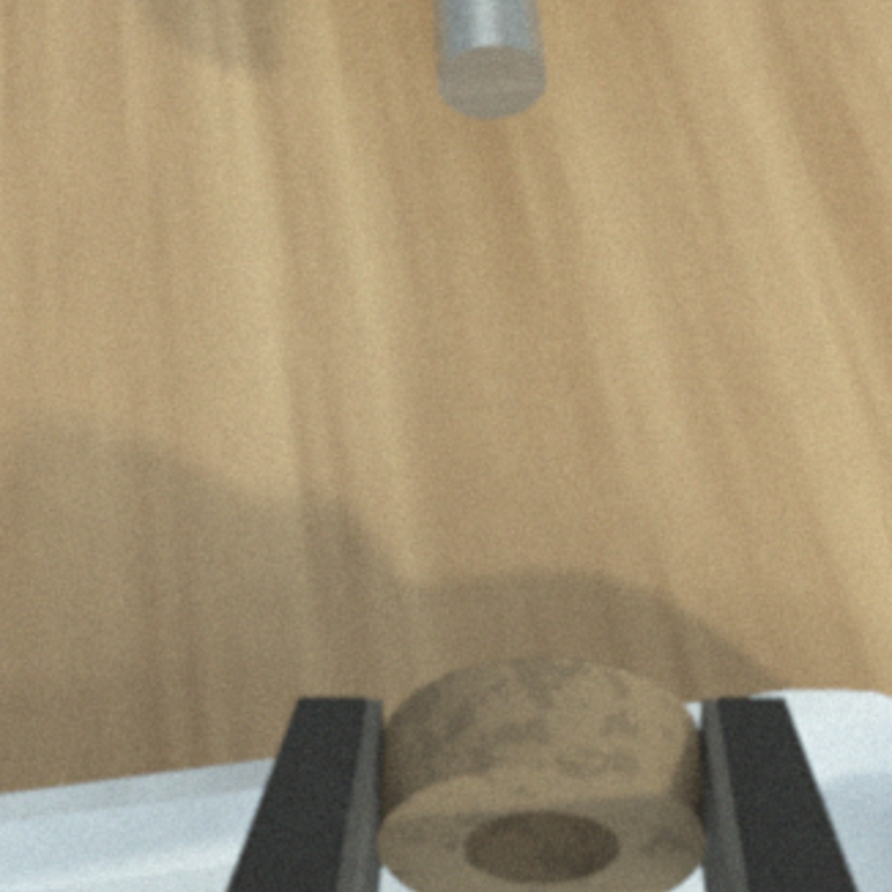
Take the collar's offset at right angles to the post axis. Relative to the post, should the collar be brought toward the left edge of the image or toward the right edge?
It should be brought toward the right edge.

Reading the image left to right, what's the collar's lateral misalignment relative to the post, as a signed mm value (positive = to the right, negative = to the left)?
-0.7 mm

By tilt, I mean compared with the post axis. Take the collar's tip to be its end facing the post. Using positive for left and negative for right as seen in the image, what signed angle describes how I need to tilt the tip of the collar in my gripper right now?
4°

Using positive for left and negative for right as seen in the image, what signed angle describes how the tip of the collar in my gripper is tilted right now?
-4°

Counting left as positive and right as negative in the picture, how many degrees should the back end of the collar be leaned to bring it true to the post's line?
-4°

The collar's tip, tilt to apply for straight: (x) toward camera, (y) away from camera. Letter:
x

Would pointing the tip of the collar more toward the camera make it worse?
No

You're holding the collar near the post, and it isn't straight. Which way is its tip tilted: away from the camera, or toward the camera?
away
